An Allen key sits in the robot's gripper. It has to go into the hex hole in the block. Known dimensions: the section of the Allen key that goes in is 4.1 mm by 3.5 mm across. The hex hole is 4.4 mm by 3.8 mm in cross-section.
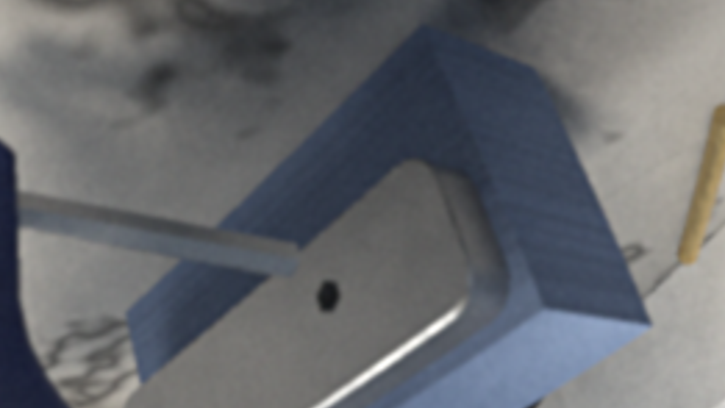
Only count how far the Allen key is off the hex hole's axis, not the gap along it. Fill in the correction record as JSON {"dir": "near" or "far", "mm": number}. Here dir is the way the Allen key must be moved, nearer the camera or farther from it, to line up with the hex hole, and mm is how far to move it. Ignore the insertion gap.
{"dir": "far", "mm": 4.6}
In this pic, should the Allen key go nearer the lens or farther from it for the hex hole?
Farther
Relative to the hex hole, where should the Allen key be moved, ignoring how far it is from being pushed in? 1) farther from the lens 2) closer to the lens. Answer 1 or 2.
1
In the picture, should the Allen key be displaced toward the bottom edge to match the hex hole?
Yes
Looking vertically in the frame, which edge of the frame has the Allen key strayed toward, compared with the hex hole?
The top edge
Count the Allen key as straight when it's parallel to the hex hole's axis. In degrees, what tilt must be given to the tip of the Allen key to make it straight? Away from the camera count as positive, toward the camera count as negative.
+10°
